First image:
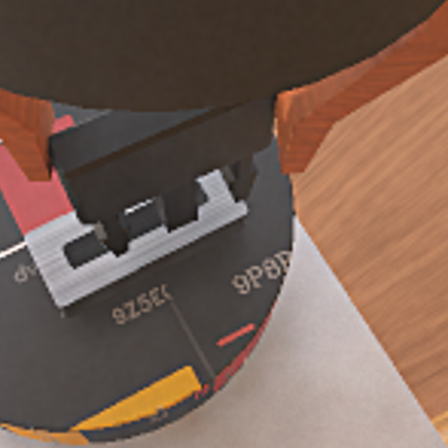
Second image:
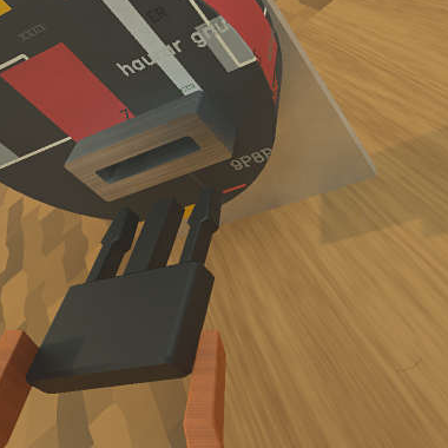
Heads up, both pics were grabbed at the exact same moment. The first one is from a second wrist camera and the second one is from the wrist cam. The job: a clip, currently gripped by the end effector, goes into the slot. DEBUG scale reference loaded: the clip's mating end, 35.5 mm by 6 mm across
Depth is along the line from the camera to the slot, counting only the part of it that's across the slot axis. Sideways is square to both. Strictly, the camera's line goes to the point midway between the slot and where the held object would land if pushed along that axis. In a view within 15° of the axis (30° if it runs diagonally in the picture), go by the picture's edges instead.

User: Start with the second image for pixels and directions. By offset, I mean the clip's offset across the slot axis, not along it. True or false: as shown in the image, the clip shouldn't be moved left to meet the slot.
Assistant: False
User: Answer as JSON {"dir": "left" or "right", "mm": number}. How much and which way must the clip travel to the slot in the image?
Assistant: {"dir": "left", "mm": 10.3}
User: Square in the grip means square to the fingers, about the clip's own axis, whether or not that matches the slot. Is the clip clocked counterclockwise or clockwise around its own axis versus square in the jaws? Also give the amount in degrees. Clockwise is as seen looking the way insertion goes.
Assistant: counterclockwise, 23 degrees
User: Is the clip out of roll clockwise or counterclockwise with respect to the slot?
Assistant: clockwise
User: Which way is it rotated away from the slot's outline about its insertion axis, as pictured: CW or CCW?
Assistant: CW
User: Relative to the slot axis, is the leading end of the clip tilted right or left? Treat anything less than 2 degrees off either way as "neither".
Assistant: right
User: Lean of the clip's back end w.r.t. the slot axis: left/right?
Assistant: left
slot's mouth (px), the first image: (136, 223)
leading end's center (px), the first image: (177, 215)
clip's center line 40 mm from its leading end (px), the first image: (164, 126)
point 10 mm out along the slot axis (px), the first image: (133, 207)
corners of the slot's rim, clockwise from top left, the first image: (60, 246), (197, 178), (211, 201), (72, 270)
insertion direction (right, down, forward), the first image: [0.03, 0.40, 0.92]
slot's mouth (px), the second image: (146, 160)
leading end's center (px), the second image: (169, 204)
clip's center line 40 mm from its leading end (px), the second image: (114, 351)
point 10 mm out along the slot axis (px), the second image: (136, 186)
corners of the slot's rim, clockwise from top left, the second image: (93, 171), (188, 134), (202, 149), (108, 184)
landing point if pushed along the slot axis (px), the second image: (180, 169)
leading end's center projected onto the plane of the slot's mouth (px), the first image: (178, 236)
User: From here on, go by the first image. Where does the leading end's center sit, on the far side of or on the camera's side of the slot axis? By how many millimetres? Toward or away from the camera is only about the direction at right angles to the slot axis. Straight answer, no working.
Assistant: camera's side, 4.3 mm
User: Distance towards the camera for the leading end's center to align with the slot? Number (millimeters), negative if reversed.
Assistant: -4.3
